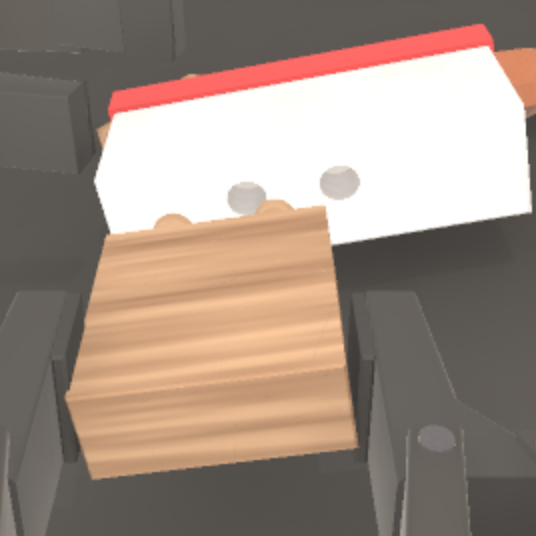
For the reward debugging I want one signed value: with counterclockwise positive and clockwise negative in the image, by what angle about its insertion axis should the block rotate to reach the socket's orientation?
2°
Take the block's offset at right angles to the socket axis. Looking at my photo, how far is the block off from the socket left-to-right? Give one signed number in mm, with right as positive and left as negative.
-14.5 mm
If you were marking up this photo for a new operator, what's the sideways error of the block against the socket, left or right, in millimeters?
Left, 14.5 mm
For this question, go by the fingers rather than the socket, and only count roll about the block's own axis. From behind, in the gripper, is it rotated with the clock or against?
against
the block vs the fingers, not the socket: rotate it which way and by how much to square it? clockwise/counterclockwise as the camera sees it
clockwise, 9°
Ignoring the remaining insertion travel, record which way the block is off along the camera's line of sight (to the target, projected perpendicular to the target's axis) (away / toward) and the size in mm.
Toward, 2.9 mm
